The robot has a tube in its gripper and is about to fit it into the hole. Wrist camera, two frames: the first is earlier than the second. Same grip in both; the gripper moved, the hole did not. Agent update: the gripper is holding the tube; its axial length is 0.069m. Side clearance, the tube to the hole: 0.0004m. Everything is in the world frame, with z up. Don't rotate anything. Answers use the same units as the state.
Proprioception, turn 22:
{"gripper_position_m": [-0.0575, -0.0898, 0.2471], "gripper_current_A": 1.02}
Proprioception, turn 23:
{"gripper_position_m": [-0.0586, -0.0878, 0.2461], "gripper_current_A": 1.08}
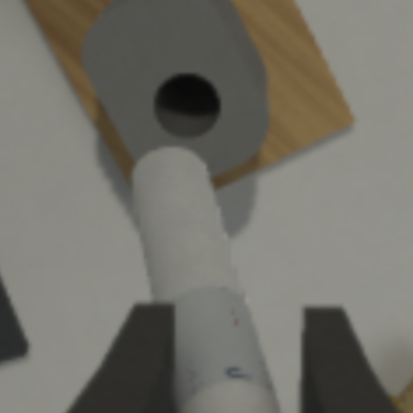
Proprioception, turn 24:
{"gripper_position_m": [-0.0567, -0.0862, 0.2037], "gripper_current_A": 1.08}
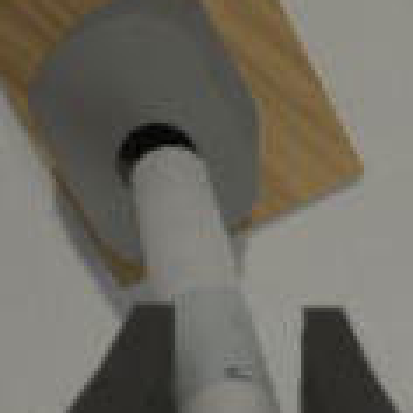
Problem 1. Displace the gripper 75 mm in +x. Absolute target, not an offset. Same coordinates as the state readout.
[0.0183, -0.0862, 0.2037]

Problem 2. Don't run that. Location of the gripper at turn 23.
[-0.0586, -0.0878, 0.2461]
